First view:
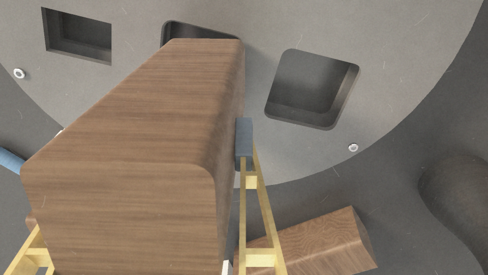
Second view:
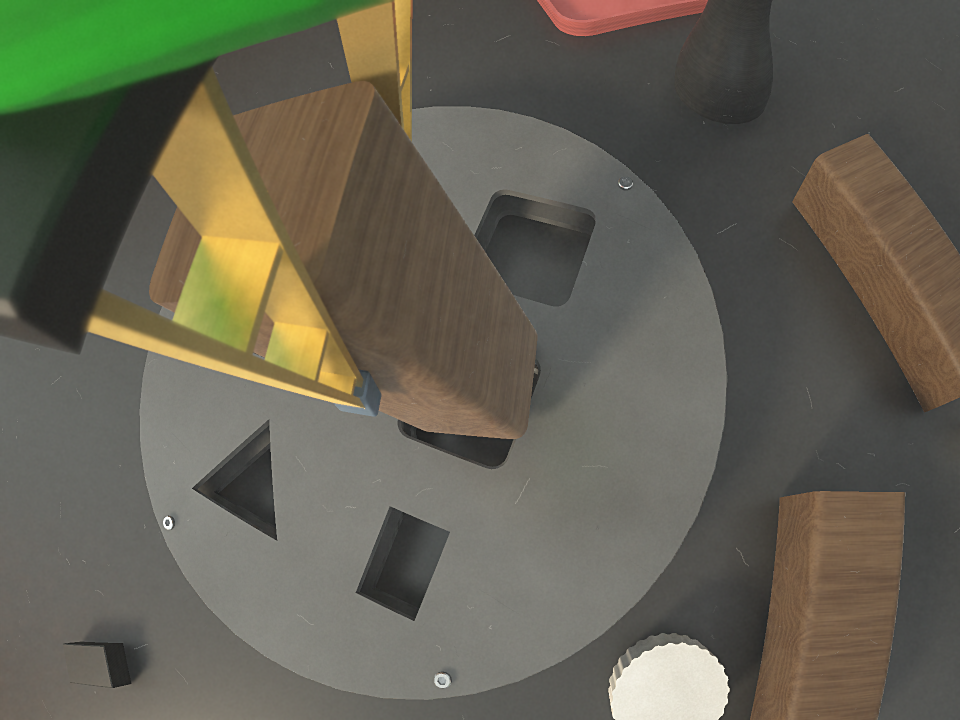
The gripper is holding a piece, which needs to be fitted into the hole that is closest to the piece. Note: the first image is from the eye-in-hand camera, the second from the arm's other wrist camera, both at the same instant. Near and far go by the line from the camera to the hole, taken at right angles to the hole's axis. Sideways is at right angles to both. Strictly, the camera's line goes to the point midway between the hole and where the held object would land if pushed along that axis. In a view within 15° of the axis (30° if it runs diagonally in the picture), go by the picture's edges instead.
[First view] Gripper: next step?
Swing the piece's back end 3 deg to the right and 7 deg further from the camera, pivoting on its tip. Turn it 14 deg clockwise, as seen from its back end. Move the piece 6.6 mm to the left and 1.3 mm nearer to the camera. Then slide it straight in.
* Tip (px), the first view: (207, 76)
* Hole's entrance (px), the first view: (198, 66)
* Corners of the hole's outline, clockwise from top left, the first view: (164, 19), (244, 39), (227, 106), (157, 90)
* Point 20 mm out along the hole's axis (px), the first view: (192, 82)
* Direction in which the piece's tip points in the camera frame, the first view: [0.05, -0.47, 0.88]
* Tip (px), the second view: (476, 378)
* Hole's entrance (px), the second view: (468, 396)
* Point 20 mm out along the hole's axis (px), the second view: (456, 382)
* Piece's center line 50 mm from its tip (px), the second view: (419, 331)
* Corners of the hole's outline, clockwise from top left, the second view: (438, 328), (542, 361), (501, 470), (395, 430)
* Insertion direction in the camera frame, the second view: [0.17, 0.32, 0.93]
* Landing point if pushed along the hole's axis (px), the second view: (479, 382)
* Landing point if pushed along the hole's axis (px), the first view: (208, 72)
